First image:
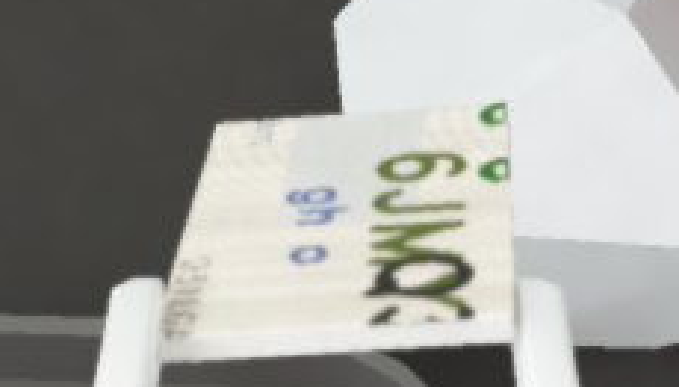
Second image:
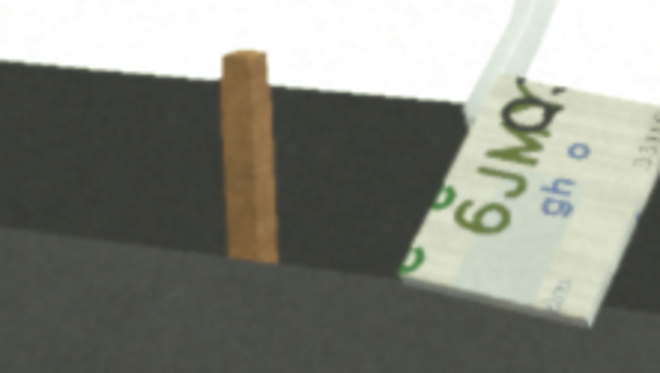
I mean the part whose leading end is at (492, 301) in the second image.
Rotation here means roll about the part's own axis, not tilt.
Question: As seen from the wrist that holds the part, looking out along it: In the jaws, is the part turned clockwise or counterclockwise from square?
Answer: counterclockwise

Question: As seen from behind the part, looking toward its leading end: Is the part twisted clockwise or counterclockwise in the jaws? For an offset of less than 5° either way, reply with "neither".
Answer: counterclockwise

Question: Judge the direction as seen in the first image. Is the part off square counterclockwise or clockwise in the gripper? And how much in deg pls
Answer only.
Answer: counterclockwise, 6°
